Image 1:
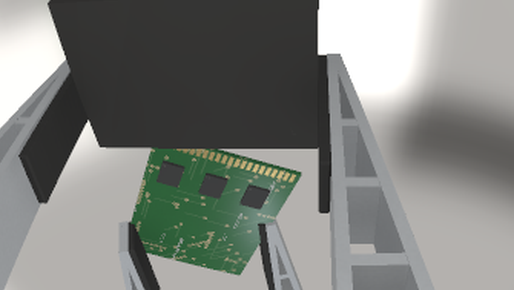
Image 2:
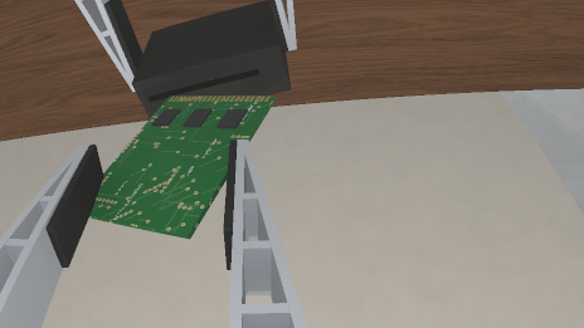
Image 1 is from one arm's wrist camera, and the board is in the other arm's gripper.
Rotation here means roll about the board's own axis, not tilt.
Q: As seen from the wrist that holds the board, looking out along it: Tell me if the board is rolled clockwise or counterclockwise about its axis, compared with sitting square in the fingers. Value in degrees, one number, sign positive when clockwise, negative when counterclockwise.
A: -15
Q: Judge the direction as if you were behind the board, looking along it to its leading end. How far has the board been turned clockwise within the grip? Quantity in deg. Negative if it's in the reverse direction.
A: -15
